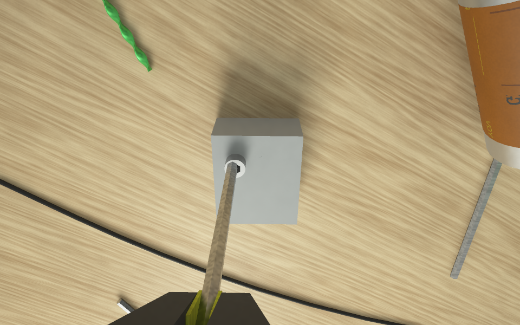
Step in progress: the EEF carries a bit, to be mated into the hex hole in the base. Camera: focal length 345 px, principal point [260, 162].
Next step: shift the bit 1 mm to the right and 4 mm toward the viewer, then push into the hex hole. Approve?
No. That move goes the wrong way. Move the bit 1 mm to the right and 4 mm away from the viewer. Then push it straight in.

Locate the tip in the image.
[232, 166]

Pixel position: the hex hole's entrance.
[234, 168]

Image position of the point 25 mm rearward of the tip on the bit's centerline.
[226, 200]

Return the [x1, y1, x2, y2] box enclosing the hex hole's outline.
[229, 163, 240, 173]

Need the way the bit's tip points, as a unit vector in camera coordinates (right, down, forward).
[0.01, -0.47, 0.88]

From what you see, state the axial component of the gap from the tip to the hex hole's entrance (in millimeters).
4

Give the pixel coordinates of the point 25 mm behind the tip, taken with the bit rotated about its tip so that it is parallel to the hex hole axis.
[226, 201]
